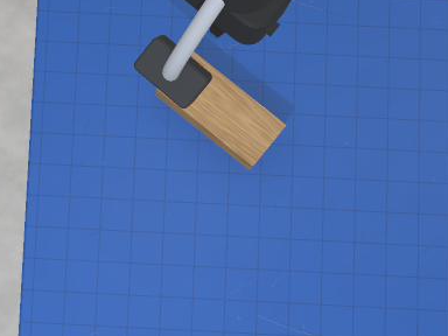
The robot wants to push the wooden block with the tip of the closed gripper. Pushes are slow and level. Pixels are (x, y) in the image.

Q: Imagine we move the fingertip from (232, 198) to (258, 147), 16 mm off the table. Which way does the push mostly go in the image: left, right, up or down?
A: up

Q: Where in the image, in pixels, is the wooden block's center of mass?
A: (219, 109)

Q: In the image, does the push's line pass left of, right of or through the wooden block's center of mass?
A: Right of it

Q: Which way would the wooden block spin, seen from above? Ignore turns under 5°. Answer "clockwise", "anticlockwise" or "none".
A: anticlockwise
